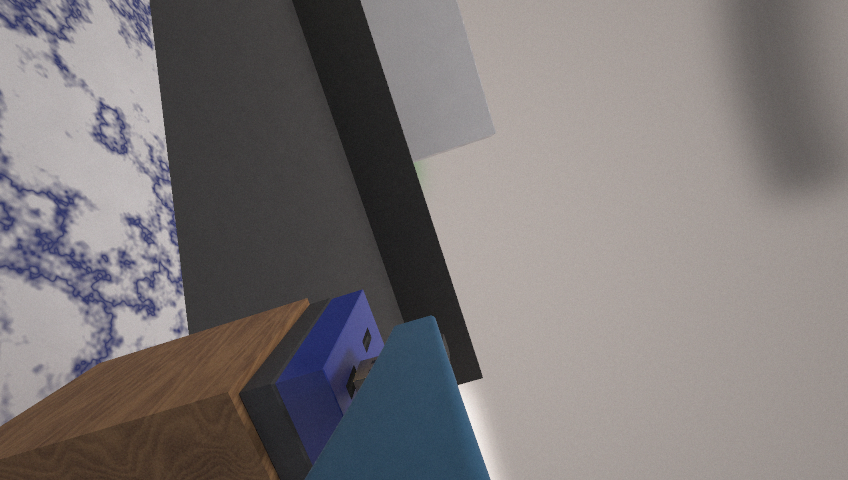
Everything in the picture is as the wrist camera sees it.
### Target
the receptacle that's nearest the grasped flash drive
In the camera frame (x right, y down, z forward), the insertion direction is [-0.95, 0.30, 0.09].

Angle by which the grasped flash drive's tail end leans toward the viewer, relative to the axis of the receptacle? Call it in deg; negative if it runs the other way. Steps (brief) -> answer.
If it were straight, the grasped flash drive would be seen about 71° from end-on
It's seen about 70° from end-on
Its tail end leans 71 - 70 = 1° toward the viewer, so its tip points away from the viewer
Answer: 1

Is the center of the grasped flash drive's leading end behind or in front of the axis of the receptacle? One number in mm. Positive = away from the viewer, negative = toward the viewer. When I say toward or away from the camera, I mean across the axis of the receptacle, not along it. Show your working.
Tip at [358, 376], receptacle at [352, 381]
Gap along the axis ≈ 1.6 mm
Pushed straight in, it lands at [354, 377]
Its miss has a component of 2.0 px away from the viewer
Scale that way ≈ 1.1 px/mm
Offset = 2.0 / 1.1 = 1.8 mm
Answer: 1.8

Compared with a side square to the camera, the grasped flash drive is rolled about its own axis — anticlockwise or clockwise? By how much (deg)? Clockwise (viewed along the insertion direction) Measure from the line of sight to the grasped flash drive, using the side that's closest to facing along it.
Anticlockwise, 28°

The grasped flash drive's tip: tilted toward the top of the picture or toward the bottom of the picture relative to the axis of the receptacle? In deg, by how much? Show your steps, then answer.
Tip at [358, 376]
20 mm back along its center line: [417, 360]
If it were straight, that would be at [417, 359]
The difference has a component of 1.0 px toward the bottom of the picture
At about 3.3 px/mm, that's 1.0 / 3.3 = 0.3 mm
Its tail end leans asin(0.3 / 20) = 1° that way, so its tip points toward the top of the picture
Answer: Up, 1°
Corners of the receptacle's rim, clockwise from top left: [353, 364], [359, 377], [351, 400], [345, 386]
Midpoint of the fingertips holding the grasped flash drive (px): [424, 350]
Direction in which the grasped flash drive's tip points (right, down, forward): [-0.95, 0.29, 0.10]
